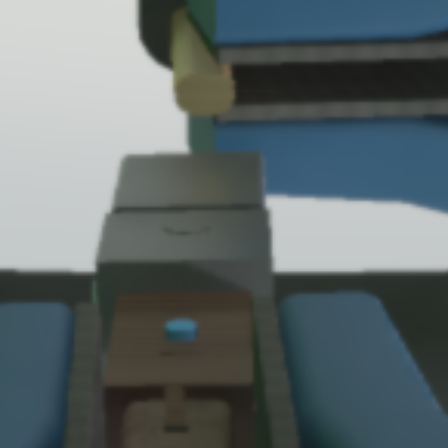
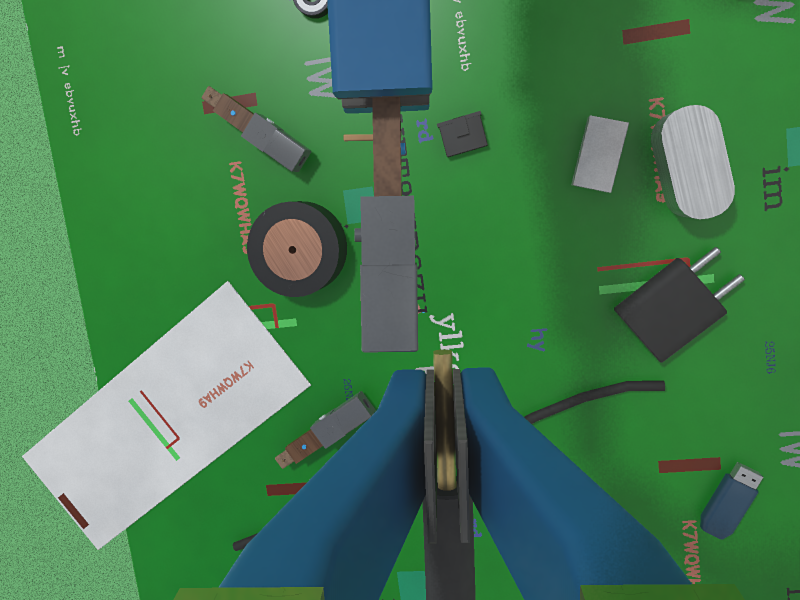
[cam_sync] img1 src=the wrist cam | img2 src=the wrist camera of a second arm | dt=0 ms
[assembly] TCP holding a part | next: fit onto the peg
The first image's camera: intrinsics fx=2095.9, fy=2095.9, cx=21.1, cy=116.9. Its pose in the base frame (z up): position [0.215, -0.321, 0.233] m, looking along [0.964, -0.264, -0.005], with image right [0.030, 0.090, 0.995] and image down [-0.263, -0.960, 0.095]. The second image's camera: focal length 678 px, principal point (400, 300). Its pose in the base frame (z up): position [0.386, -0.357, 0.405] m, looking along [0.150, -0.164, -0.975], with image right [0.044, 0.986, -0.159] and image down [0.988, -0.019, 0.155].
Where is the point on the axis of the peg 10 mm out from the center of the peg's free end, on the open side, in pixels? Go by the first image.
(207, 120)
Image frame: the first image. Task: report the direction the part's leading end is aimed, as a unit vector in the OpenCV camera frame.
[0.10, -0.24, 0.97]
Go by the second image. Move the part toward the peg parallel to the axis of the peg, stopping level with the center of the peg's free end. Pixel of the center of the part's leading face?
(391, 352)
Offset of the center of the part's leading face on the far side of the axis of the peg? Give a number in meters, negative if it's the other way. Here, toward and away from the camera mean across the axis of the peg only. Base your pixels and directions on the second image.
0.001
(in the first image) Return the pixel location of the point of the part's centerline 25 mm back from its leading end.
(188, 289)
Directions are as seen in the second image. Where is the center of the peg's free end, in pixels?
(442, 352)
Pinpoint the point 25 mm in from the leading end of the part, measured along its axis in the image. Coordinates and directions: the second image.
(389, 241)
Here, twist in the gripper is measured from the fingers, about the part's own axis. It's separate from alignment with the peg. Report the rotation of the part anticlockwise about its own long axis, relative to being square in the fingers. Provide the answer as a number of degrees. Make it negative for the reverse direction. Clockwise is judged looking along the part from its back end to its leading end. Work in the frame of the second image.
0.0
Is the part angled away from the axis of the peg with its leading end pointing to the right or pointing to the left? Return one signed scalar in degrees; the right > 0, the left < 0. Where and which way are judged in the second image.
-1.4
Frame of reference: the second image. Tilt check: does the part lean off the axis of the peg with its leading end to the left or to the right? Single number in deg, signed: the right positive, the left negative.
-1.4
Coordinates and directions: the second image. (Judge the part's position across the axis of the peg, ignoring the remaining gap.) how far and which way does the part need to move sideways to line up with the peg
12 mm right
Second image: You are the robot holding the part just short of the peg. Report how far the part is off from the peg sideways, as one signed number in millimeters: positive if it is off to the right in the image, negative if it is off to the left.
-12 mm
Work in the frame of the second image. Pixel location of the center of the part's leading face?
(390, 347)
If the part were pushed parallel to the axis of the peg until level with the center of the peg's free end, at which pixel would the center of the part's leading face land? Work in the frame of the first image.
(193, 208)
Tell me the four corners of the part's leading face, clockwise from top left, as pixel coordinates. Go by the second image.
(365, 343), (417, 342), (418, 351), (361, 352)
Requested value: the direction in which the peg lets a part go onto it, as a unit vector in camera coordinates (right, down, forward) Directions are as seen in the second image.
[0.04, 0.99, 0.12]
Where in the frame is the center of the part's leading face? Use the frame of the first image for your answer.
(194, 212)
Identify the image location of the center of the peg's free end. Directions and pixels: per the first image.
(204, 94)
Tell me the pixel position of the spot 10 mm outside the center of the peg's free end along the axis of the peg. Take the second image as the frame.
(441, 309)
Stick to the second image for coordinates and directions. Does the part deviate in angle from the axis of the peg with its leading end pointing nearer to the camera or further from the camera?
nearer
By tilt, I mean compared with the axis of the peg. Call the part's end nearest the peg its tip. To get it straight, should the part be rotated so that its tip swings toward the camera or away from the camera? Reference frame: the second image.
Away from the camera
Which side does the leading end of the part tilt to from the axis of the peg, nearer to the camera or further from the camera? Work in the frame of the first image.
further
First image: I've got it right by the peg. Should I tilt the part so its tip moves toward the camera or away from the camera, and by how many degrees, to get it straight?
Tip toward the camera, 1.5°
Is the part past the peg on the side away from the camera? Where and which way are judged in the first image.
Yes
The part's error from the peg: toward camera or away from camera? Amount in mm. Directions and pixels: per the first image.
Away from camera, 12 mm.
